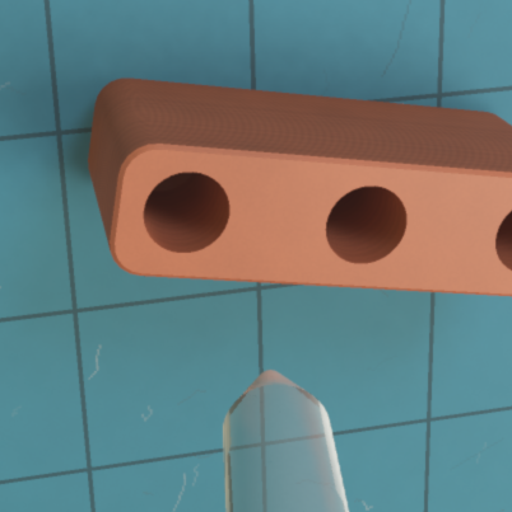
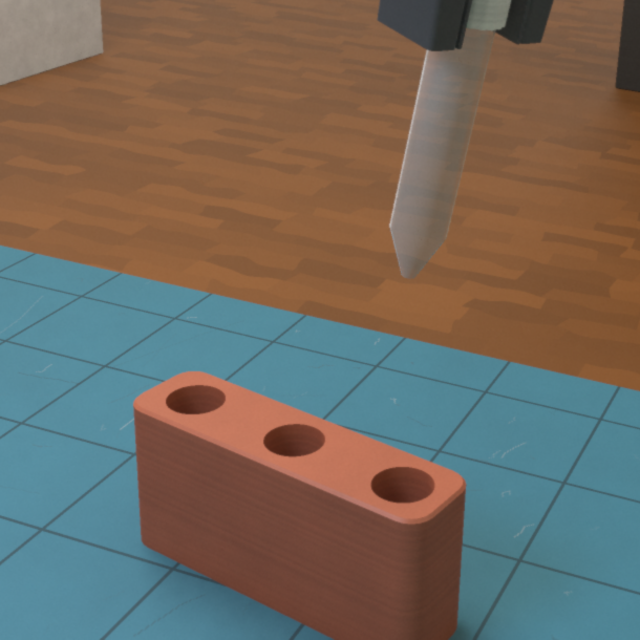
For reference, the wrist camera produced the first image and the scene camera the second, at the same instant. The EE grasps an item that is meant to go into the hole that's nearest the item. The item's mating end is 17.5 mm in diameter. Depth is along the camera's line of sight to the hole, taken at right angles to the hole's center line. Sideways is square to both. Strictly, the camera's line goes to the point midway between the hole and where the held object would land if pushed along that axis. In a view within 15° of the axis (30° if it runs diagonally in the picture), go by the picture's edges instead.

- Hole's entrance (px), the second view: (402, 484)
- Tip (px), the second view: (408, 275)
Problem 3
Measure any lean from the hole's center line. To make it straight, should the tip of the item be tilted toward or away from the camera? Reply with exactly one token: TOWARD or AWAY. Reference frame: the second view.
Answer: TOWARD
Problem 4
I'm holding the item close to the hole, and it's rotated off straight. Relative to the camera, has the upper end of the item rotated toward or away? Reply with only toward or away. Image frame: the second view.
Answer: toward
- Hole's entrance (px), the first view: (186, 212)
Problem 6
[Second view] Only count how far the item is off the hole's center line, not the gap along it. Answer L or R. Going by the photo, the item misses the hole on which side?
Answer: L
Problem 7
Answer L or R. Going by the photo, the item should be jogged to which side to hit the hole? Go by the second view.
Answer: R
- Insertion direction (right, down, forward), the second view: [-0.07, 0.92, 0.38]
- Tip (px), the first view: (270, 380)
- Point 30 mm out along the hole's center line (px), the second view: (406, 404)
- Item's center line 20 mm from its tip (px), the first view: (278, 446)
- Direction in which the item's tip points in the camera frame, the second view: [-0.23, 0.87, 0.44]
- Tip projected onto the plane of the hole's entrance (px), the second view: (400, 480)
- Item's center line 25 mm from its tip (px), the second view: (424, 203)
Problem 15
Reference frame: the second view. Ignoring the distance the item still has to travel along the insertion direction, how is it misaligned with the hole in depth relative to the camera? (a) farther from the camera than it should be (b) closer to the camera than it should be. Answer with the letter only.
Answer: a
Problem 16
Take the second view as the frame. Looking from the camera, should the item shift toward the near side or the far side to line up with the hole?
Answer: Near side
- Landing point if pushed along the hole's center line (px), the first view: (194, 218)
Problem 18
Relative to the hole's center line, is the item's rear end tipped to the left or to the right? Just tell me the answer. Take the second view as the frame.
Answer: Right
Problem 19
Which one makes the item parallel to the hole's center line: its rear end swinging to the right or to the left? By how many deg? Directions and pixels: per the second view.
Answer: 9.1° left
